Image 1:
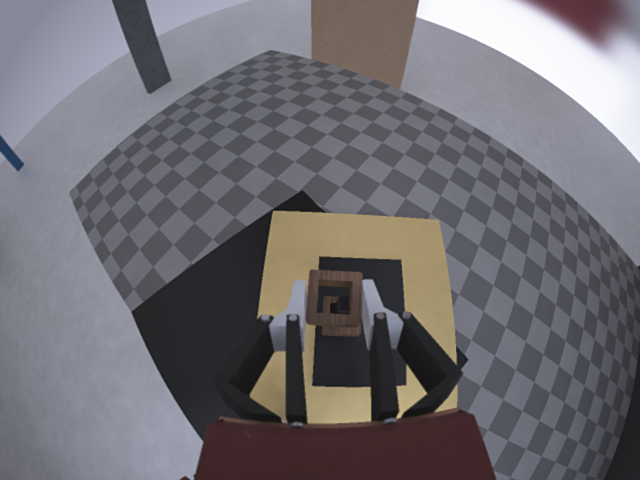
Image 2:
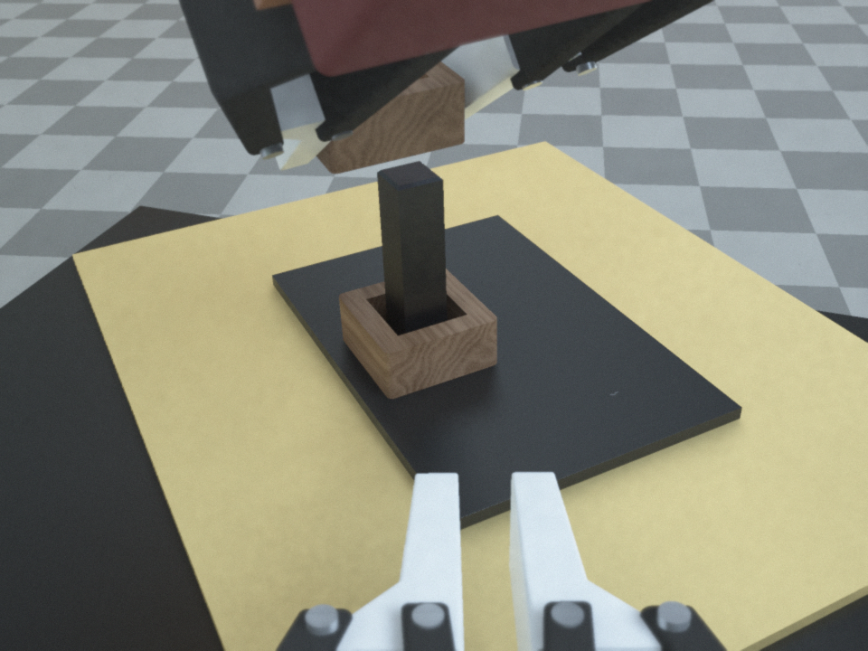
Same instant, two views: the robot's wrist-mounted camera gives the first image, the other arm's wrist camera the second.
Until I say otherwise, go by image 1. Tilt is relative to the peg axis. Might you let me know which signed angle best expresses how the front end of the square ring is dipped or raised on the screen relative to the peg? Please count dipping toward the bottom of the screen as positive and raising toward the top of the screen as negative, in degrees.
-3°

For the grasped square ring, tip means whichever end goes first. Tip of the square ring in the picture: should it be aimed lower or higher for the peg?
lower

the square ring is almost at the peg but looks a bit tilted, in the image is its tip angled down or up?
its tip is angled up.

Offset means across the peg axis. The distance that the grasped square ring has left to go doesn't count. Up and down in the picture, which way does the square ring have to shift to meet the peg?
Up

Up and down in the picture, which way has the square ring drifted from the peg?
Down

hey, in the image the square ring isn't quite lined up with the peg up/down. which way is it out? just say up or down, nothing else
down

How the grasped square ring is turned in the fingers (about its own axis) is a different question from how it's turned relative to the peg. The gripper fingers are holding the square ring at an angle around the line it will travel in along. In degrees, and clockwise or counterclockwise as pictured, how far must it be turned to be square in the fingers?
4 degrees, counterclockwise

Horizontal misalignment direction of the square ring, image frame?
left
